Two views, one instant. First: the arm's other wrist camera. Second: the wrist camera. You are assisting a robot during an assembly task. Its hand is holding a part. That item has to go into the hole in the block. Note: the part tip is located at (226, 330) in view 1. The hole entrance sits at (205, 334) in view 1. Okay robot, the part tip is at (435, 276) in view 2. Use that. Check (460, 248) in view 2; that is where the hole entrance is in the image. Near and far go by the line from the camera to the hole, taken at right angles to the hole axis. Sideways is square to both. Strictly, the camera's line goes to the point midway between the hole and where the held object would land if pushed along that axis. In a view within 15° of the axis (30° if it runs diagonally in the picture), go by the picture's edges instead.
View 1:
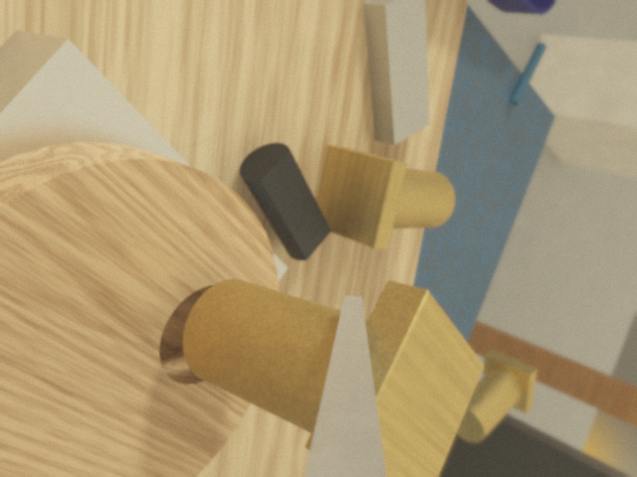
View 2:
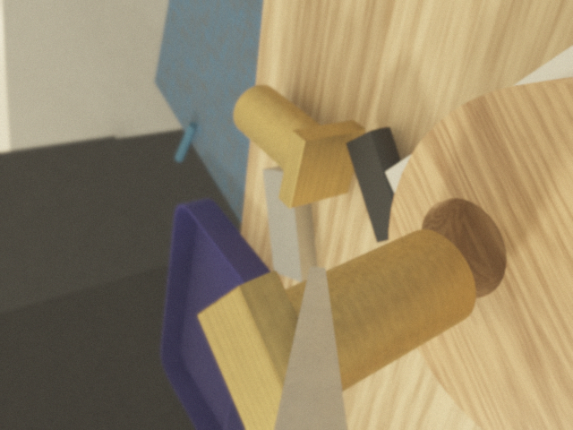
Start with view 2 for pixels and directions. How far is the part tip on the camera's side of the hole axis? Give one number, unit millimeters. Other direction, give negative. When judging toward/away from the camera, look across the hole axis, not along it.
-4
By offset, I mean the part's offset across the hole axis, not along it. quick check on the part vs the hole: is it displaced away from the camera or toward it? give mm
away from the camera, 4 mm
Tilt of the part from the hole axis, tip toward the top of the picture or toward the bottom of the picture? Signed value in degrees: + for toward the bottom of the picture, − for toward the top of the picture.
-4
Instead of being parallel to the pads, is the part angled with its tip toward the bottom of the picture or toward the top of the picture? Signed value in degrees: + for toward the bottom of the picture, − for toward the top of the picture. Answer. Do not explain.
-7
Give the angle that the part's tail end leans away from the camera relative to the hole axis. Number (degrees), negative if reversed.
6
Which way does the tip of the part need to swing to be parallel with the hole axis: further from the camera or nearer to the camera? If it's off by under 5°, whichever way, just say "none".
Further
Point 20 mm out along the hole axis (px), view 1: (248, 361)
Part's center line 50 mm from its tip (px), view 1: (364, 385)
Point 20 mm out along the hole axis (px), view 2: (416, 265)
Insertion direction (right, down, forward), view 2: [0.81, -0.21, 0.55]
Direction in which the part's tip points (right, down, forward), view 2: [0.83, -0.31, 0.47]
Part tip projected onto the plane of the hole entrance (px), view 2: (458, 266)
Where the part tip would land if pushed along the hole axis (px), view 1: (203, 316)
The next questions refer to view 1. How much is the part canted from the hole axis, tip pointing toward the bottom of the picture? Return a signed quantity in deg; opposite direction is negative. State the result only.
6
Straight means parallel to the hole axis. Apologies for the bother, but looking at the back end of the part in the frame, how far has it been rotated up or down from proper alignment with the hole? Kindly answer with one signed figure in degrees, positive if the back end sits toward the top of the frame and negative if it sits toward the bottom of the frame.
+6°
